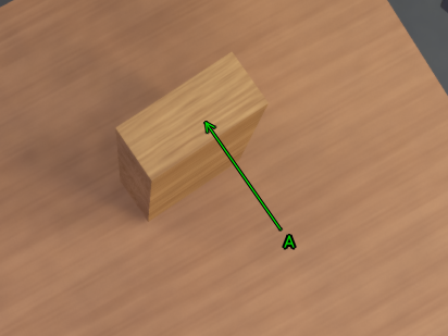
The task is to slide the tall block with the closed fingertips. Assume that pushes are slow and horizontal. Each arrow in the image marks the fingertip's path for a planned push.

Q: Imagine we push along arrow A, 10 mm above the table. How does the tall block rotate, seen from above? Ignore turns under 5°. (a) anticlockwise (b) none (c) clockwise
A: a
